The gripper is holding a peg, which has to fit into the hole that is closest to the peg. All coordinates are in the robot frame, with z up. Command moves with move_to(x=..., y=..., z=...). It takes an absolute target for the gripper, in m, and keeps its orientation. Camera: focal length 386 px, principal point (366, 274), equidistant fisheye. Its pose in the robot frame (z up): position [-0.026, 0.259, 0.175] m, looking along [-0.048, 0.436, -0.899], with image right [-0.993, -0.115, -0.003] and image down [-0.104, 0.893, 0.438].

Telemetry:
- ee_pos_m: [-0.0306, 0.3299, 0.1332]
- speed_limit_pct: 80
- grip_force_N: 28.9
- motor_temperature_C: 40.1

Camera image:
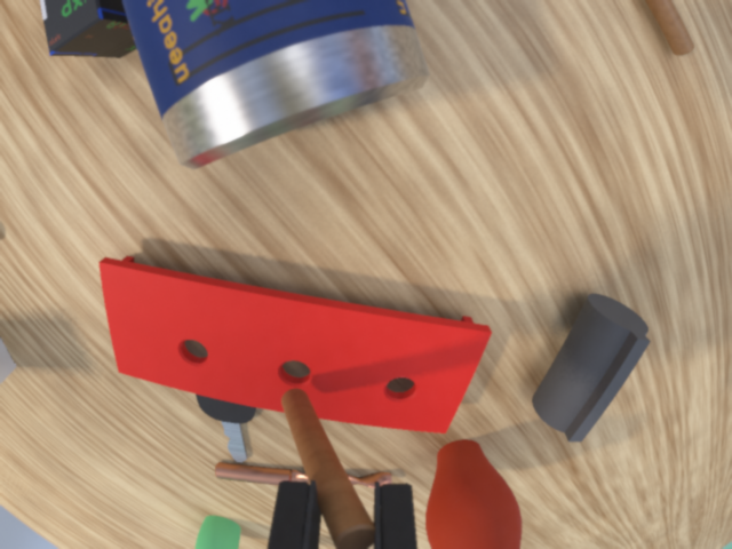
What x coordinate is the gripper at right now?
-0.0306
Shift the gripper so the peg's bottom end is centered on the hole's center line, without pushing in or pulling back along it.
move_to(x=-0.0298, y=0.3253, z=0.1332)
